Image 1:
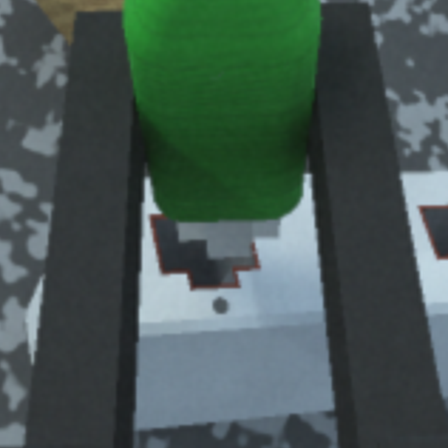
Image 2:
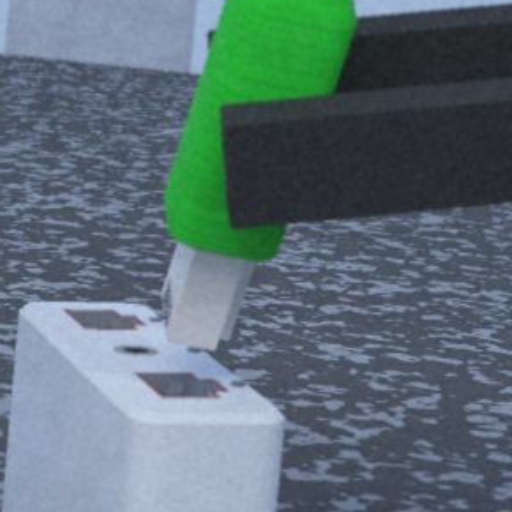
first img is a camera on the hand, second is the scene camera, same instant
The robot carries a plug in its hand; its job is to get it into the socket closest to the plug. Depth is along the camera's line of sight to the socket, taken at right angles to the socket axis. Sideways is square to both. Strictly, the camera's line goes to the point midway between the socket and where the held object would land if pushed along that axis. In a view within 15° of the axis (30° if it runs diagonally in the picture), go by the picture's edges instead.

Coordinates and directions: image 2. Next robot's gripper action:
Swing the plug's rear end 11 deg to the left and 19 deg away from the viewer, pivoting on its tip. Roll it 10 deg anticlockwise, as seen from its rear end. Move the plug 1 mm to the left. Then slide it straight in.
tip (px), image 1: (228, 213)
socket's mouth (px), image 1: (204, 242)
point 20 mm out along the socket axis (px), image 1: (260, 154)
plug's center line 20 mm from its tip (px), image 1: (225, 138)
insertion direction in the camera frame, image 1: [-0.30, 0.61, 0.73]
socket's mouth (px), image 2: (176, 385)
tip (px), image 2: (187, 323)
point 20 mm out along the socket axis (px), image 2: (190, 235)
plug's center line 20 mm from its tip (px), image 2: (230, 192)
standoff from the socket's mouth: 8 mm
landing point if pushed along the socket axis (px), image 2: (181, 384)
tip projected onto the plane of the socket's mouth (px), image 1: (206, 247)
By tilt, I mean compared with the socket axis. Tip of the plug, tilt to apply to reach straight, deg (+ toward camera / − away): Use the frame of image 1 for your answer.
18°
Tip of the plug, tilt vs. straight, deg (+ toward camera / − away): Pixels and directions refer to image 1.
-18°
